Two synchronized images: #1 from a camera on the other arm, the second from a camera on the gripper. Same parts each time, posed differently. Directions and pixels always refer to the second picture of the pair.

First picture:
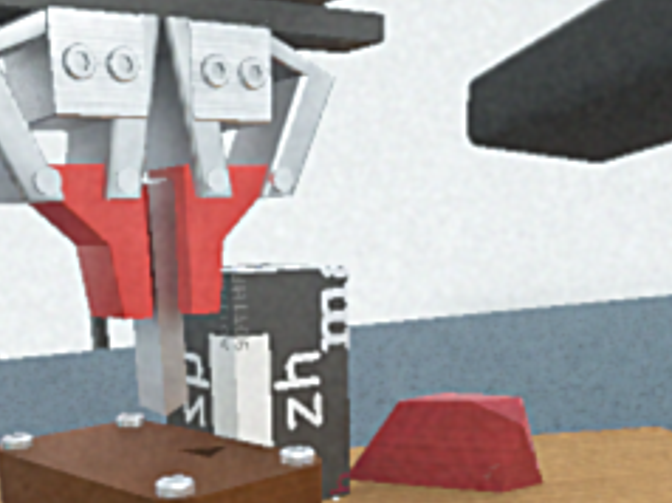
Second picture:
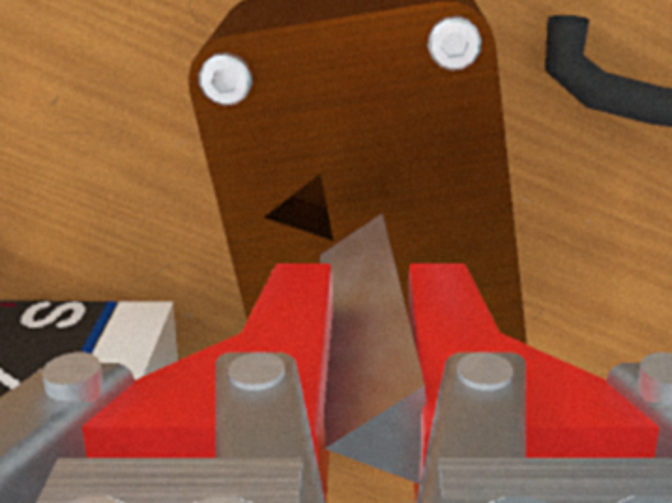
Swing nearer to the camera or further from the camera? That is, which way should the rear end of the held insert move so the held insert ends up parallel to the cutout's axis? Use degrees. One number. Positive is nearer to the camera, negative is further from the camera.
-6
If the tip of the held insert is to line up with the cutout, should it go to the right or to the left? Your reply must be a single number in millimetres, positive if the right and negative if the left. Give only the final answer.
-8
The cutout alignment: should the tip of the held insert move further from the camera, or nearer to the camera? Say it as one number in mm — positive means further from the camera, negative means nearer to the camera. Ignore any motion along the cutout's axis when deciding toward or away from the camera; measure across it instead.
0
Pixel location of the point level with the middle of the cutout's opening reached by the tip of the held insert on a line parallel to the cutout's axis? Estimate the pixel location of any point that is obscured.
(363, 218)
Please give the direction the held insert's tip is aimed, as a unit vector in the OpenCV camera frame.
[-0.07, -0.30, 0.95]
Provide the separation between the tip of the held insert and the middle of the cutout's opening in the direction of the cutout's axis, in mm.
10 mm

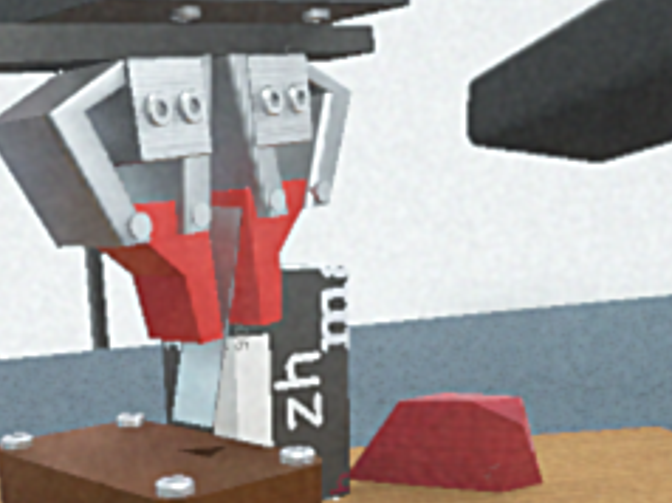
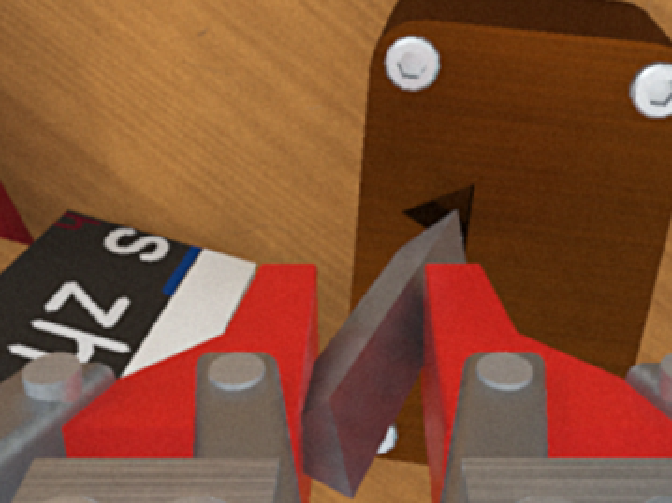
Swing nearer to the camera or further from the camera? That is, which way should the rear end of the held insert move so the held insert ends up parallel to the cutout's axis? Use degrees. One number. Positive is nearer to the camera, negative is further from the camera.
-2
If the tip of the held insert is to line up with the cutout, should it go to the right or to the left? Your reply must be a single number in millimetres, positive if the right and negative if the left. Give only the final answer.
0
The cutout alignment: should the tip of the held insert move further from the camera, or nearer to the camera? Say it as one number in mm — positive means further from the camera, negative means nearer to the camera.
-2
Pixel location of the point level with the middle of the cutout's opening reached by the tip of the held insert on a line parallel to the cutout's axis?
(443, 227)
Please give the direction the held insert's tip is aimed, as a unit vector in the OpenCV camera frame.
[0.33, -0.34, 0.88]
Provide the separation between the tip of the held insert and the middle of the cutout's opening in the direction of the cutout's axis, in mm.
6 mm

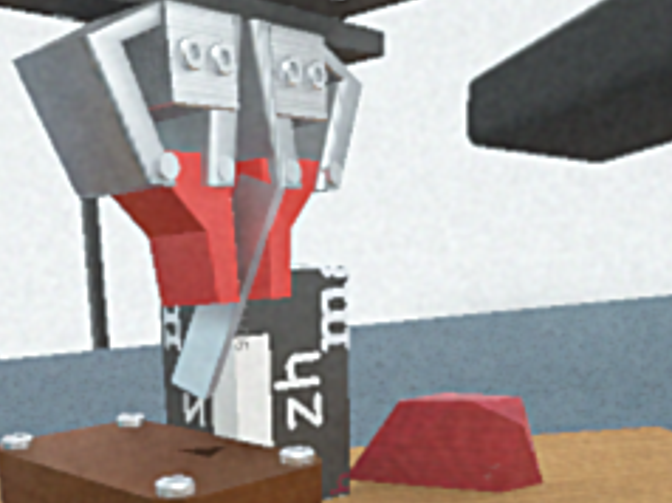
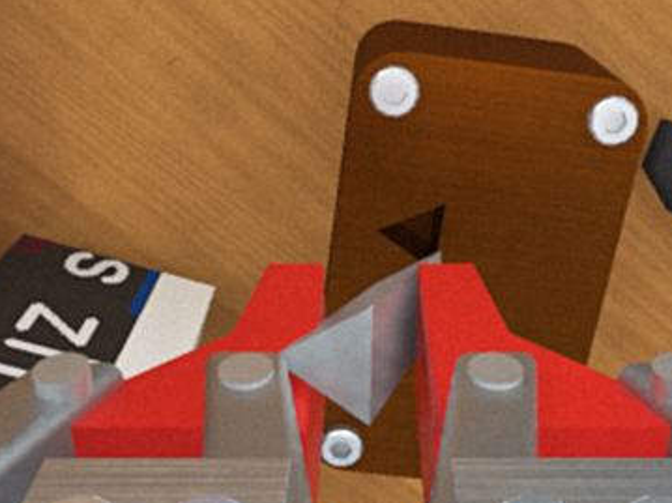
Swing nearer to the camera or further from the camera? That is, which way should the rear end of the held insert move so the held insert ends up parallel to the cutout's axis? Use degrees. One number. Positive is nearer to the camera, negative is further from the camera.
-19
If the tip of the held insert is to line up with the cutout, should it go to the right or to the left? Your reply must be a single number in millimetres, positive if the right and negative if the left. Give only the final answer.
+1
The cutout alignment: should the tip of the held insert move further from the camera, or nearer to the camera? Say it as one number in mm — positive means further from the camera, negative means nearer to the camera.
-2
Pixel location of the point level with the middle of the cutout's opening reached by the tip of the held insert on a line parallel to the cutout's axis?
(413, 249)
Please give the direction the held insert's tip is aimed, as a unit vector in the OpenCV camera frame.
[0.21, -0.04, 0.98]
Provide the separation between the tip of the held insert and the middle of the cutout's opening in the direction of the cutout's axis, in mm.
12 mm

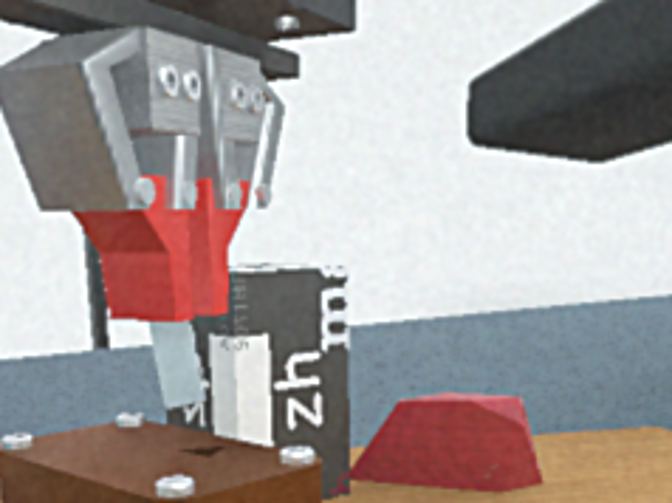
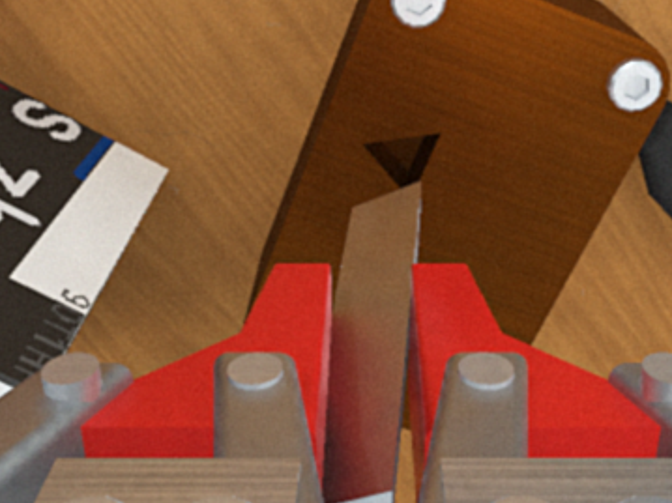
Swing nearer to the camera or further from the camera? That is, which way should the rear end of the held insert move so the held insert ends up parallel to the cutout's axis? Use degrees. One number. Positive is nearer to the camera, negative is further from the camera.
+13
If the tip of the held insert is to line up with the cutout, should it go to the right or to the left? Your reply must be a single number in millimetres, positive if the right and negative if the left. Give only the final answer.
+1
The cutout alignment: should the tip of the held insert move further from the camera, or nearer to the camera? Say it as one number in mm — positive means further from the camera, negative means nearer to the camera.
-3
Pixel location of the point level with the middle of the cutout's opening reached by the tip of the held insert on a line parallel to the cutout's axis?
(395, 180)
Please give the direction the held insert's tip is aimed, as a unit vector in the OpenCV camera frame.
[0.10, -0.60, 0.79]
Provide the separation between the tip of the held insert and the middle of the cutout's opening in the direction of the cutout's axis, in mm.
10 mm
